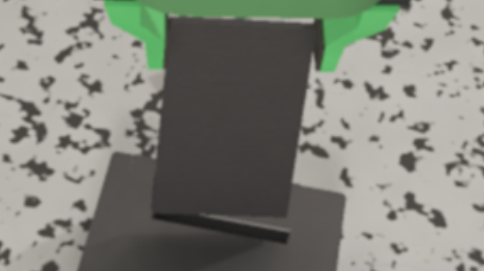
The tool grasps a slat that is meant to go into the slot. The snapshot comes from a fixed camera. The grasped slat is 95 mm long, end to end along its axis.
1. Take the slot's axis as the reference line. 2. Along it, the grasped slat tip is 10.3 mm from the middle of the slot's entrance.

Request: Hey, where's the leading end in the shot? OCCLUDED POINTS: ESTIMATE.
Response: (219, 211)
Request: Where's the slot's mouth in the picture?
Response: (220, 224)
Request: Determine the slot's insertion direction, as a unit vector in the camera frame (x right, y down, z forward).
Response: [-0.07, 0.73, 0.68]
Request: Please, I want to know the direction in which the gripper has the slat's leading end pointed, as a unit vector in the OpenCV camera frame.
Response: [-0.10, 0.87, 0.48]
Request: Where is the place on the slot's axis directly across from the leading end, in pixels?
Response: (222, 210)
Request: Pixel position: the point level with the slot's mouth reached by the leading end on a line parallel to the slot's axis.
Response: (217, 226)
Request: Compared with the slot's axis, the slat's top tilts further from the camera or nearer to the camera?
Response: Further
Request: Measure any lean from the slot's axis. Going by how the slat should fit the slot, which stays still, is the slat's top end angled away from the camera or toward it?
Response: The top end is angled 14 degrees away from the camera.
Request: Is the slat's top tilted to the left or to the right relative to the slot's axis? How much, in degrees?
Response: 0°
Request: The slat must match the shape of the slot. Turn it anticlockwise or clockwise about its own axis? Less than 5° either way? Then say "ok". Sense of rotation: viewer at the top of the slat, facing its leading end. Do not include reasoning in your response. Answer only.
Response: Clockwise
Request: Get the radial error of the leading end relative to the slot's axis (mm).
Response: 1.7
